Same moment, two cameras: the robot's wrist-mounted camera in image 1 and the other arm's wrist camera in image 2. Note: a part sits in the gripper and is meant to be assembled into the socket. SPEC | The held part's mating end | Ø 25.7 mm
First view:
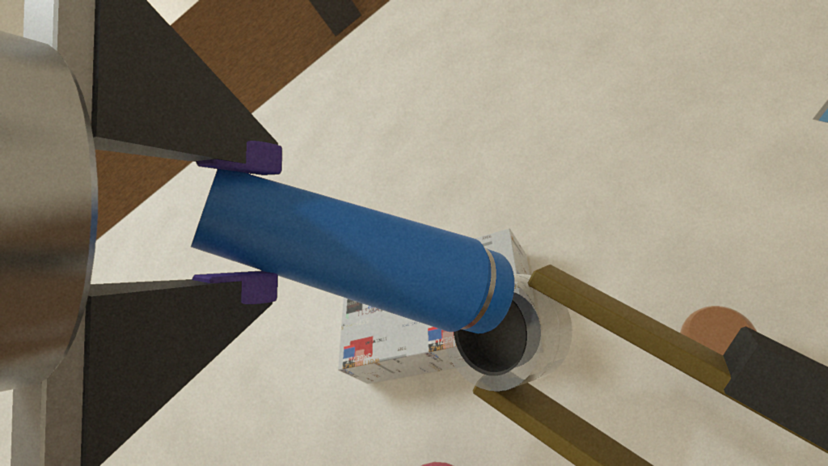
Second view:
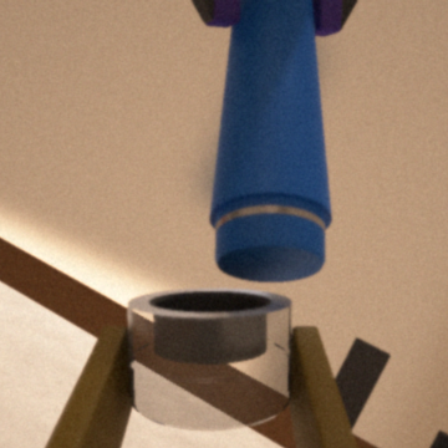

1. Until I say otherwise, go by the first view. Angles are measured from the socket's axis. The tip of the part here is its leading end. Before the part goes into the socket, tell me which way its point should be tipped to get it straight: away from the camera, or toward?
Away

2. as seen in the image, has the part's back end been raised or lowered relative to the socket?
it's been raised.

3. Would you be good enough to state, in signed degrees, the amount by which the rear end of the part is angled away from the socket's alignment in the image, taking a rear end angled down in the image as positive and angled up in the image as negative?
-18°

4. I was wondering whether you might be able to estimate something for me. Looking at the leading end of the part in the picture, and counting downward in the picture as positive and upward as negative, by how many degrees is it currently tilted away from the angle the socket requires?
+18°

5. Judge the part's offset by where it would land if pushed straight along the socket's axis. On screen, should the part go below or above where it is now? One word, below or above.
below

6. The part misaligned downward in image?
No

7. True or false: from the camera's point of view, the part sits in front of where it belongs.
True
